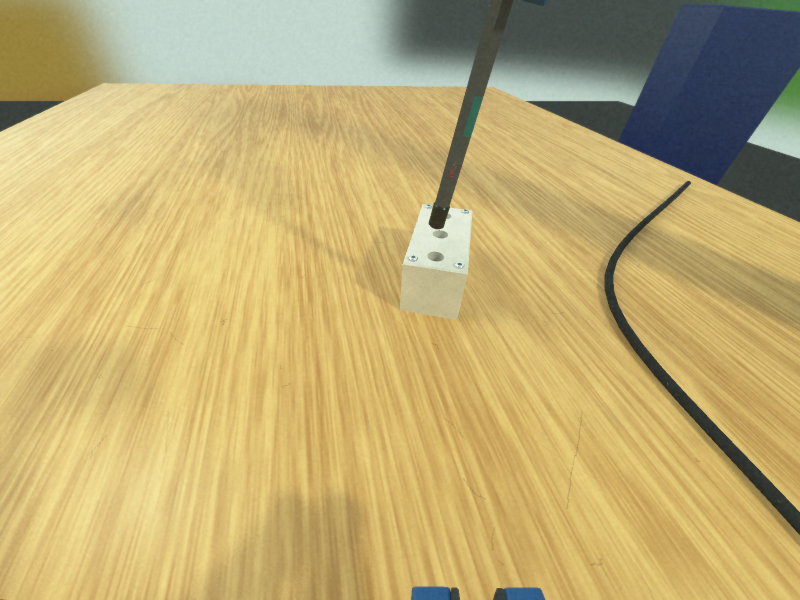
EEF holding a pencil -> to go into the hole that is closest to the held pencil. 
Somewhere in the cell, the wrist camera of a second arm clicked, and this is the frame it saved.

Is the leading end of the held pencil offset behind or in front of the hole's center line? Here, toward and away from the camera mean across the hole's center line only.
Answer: In front
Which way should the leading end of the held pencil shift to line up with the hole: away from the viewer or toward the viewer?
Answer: Away
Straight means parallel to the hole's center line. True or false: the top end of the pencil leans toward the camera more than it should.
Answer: True
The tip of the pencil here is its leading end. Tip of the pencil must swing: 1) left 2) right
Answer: 2
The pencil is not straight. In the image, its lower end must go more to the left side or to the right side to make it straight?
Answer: right
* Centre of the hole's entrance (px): (435,256)
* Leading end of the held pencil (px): (435,226)
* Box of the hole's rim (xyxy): [427, 251, 444, 261]
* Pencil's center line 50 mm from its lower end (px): (462,134)
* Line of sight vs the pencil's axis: 59°
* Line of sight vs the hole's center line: 56°
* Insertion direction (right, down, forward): [-0.05, 0.74, 0.67]
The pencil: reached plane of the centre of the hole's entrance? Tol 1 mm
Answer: No
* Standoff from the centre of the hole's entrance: 23.9 mm
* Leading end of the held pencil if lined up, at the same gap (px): (440,222)
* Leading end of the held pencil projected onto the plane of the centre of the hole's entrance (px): (431,260)
